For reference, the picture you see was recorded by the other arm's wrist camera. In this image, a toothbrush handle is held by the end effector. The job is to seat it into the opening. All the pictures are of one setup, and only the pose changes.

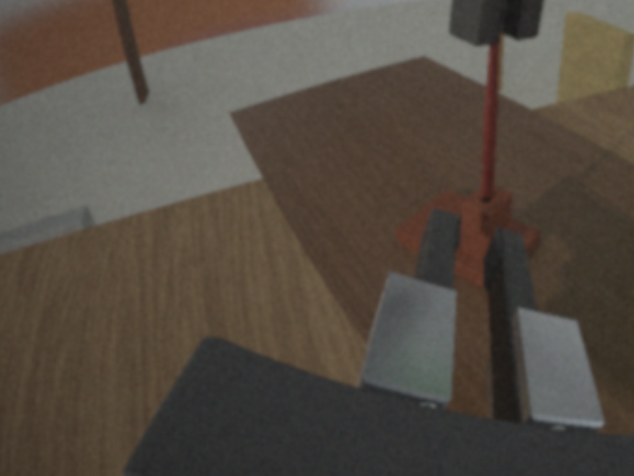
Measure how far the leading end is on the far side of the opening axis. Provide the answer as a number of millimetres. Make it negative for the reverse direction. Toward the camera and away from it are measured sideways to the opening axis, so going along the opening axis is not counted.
0
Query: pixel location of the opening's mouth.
(488, 197)
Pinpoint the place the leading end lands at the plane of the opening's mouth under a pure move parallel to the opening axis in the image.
(487, 196)

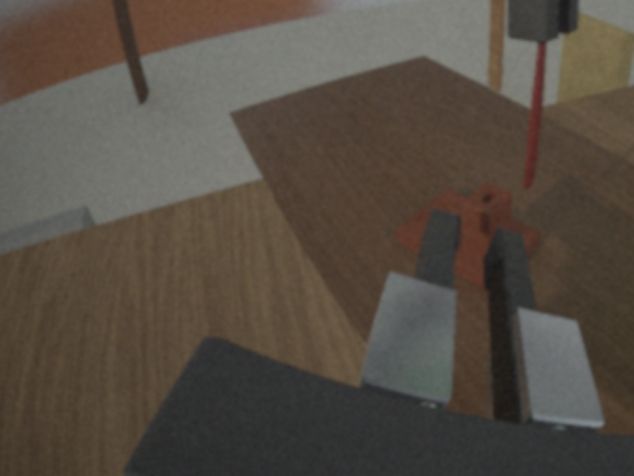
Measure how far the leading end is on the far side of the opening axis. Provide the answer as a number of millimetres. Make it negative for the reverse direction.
12
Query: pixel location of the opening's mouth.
(488, 197)
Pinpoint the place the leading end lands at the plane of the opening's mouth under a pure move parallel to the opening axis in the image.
(528, 187)

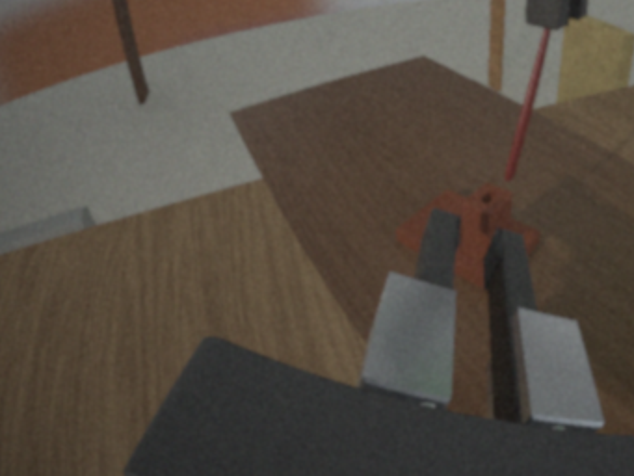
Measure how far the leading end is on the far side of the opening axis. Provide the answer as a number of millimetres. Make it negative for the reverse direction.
9
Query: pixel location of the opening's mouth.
(488, 197)
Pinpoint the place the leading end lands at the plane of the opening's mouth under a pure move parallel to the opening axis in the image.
(507, 188)

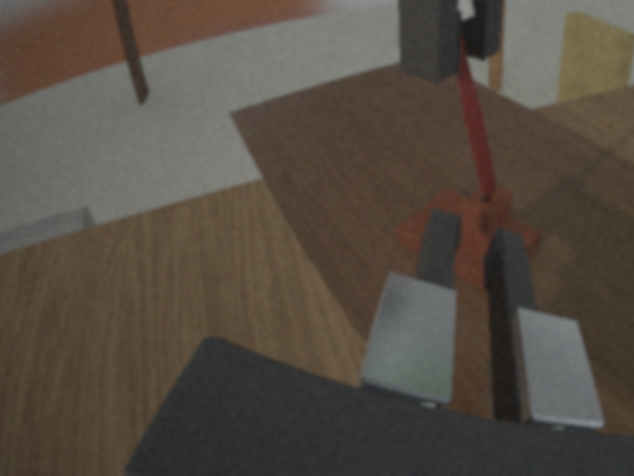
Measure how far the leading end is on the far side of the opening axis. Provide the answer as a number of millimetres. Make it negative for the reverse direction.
4
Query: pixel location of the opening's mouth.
(488, 197)
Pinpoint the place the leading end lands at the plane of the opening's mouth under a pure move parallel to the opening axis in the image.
(489, 193)

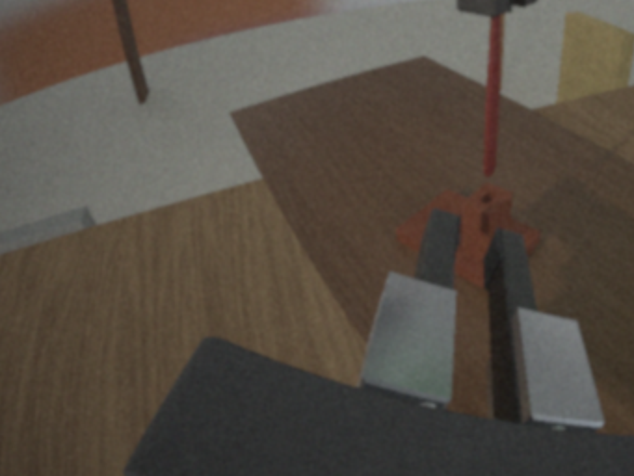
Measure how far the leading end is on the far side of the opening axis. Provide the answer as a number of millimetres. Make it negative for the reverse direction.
0
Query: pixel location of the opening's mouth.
(488, 197)
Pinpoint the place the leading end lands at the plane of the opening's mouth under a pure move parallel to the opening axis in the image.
(488, 197)

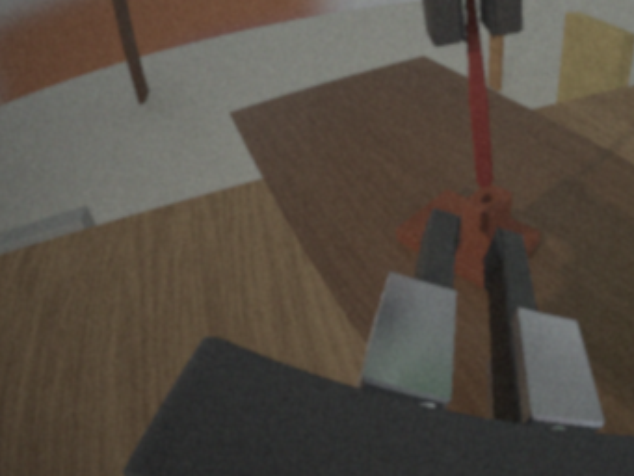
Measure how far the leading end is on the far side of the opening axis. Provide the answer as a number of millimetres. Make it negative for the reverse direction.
0
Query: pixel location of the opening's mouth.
(488, 197)
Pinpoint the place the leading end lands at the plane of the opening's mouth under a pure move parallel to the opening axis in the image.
(484, 196)

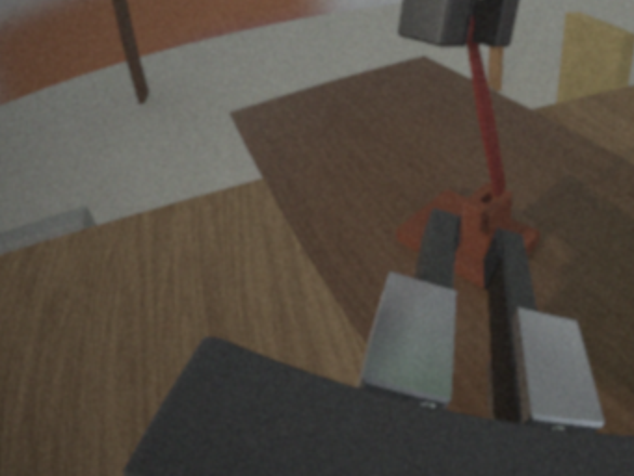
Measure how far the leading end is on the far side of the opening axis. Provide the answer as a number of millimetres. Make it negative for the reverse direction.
-11
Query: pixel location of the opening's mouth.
(488, 197)
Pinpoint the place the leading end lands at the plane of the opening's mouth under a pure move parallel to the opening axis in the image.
(499, 211)

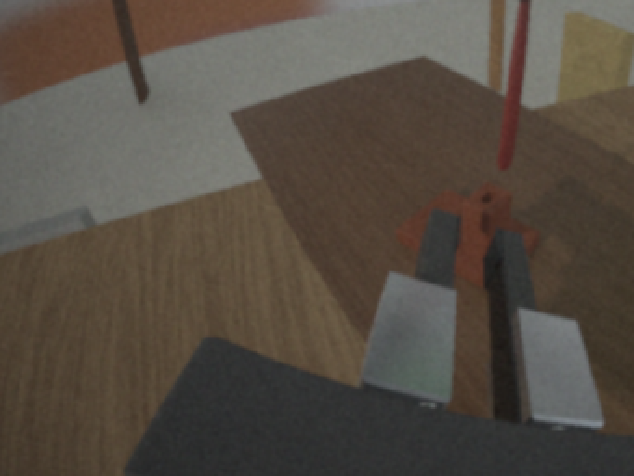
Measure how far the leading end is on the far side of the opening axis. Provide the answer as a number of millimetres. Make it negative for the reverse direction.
-5
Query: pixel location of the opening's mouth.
(488, 197)
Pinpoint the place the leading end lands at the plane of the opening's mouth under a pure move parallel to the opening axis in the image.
(501, 203)
